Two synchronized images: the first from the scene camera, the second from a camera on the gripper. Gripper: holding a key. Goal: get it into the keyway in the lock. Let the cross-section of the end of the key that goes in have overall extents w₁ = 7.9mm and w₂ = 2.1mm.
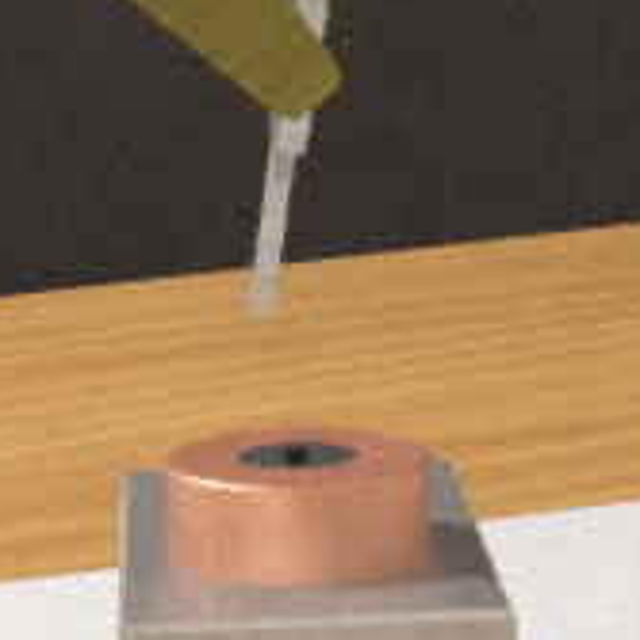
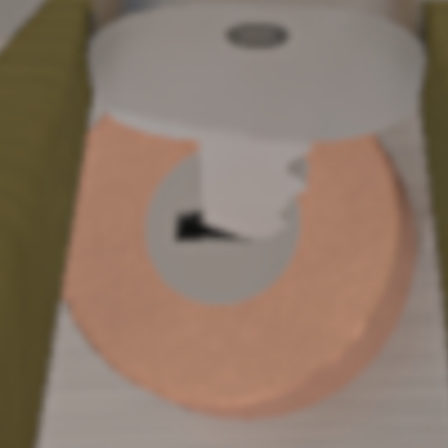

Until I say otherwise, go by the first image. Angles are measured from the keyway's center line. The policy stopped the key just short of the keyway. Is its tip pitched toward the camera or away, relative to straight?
Its tip is pitched away from the camera.

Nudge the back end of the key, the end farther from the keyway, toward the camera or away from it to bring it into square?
Away from it

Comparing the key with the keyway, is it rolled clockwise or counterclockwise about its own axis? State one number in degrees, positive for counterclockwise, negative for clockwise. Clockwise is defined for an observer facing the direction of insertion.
0

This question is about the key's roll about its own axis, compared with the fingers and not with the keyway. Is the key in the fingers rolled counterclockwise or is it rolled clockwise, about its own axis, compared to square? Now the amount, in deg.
0 deg

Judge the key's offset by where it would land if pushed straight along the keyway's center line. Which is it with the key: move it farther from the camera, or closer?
Move it farther from the camera, 7 mm.

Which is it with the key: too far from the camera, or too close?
Too close to the camera, 7 mm.
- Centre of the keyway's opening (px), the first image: (297, 455)
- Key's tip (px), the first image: (260, 310)
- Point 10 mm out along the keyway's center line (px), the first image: (293, 372)
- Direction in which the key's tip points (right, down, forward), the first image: [-0.20, 0.86, 0.47]
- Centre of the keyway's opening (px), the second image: (222, 225)
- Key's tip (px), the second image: (255, 223)
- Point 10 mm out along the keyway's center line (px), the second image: (195, 202)
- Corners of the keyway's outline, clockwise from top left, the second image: (176, 212), (269, 207), (269, 237), (175, 242)
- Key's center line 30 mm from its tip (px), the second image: (257, 62)
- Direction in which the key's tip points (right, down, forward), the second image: [-0.04, 0.48, 0.88]
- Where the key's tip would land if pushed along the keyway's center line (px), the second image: (301, 264)
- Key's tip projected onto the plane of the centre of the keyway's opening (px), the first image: (267, 471)

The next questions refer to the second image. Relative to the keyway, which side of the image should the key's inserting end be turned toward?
Right
